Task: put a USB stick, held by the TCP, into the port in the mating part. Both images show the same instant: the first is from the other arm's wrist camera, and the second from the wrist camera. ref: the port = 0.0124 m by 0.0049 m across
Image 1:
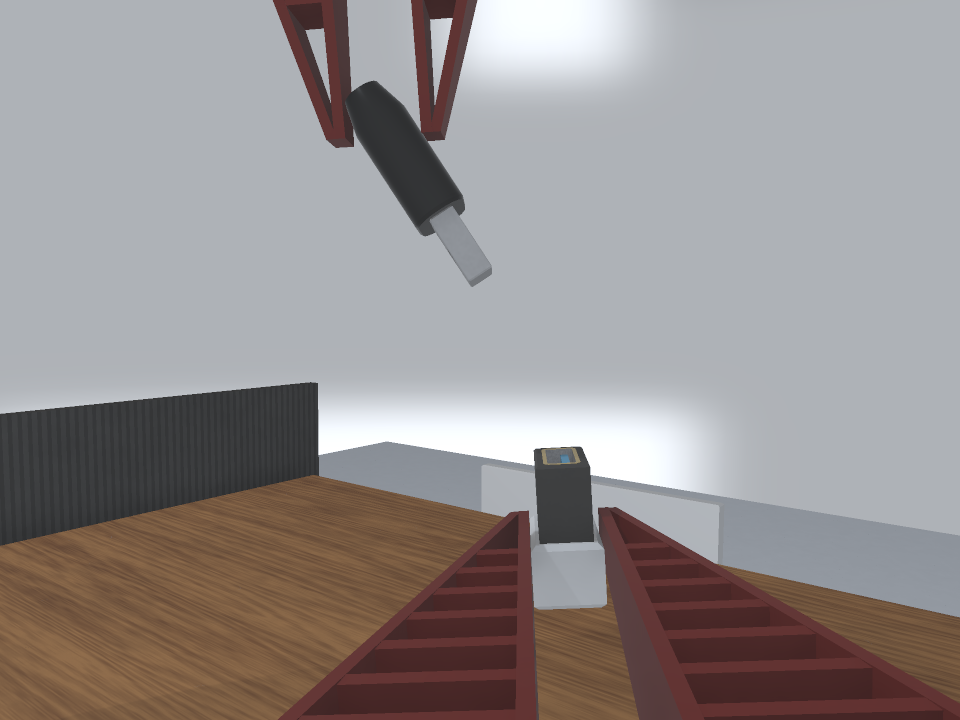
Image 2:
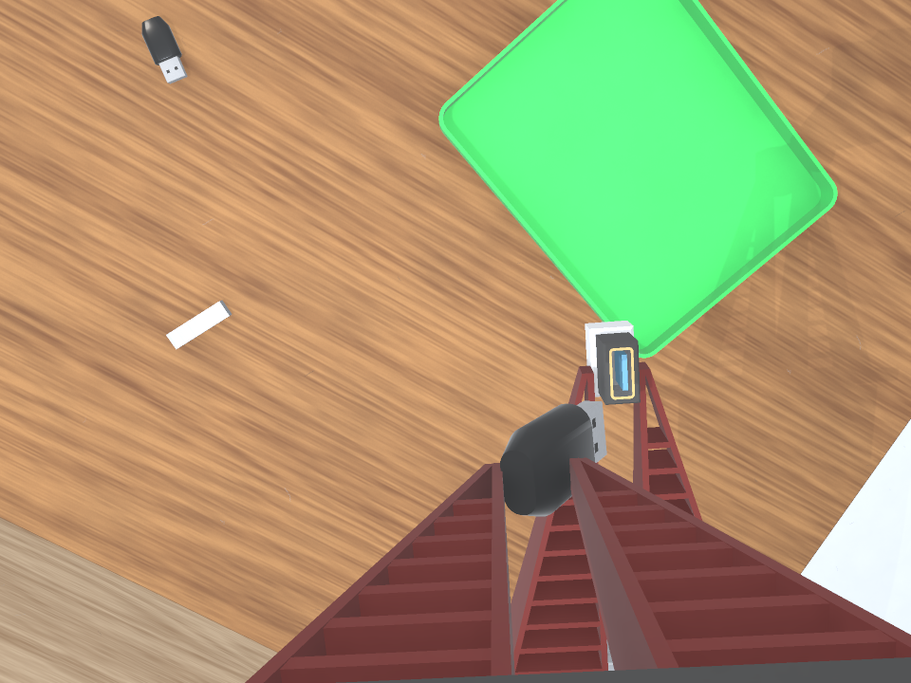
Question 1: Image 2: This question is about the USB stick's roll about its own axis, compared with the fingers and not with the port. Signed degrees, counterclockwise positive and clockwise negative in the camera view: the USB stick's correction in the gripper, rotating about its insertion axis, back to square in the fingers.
-2°
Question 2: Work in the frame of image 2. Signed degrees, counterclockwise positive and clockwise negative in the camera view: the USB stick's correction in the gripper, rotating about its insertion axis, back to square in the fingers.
-2°
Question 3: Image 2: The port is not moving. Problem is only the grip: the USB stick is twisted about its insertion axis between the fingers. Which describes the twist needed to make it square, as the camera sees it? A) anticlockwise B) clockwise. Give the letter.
B
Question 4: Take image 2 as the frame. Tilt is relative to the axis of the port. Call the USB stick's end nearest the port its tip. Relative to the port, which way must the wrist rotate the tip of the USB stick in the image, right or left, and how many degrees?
Left, 30 degrees
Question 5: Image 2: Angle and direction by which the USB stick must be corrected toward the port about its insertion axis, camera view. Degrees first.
3° clockwise
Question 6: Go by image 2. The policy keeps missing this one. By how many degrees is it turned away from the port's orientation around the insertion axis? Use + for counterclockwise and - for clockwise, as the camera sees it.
3°
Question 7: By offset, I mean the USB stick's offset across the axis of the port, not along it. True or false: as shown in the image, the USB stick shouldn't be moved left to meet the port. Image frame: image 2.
True
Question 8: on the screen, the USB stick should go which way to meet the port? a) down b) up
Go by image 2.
b
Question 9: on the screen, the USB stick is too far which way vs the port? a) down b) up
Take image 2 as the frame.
a
